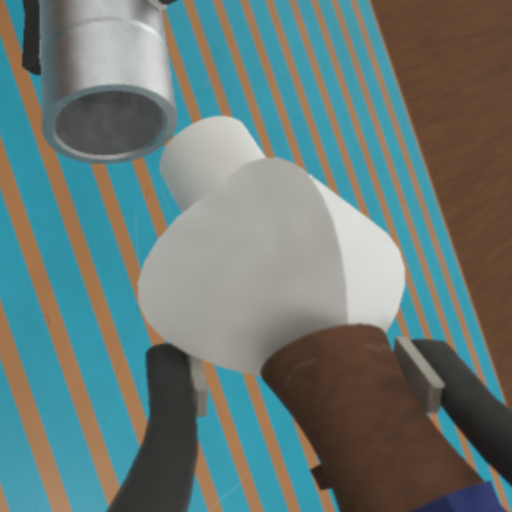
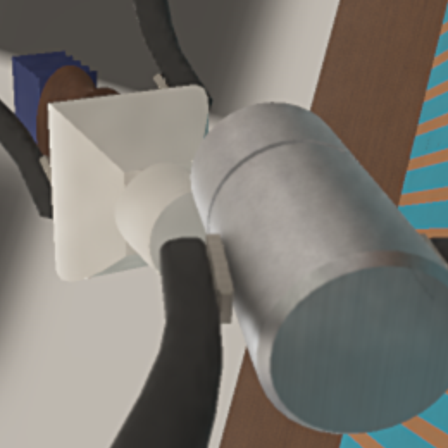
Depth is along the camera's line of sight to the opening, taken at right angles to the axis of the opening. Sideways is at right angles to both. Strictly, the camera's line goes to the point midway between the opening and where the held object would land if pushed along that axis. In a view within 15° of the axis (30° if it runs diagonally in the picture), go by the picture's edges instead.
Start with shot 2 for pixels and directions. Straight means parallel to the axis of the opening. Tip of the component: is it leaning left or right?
Right.

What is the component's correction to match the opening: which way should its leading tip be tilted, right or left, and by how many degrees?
Left, 18.0 degrees

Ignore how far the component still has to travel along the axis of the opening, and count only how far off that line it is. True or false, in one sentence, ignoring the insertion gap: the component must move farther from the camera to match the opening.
False, it must not move farther from the camera.

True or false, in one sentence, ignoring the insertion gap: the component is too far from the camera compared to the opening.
True, it is too far from the camera.

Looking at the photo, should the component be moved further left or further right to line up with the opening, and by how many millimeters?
Further right, 17.3 mm
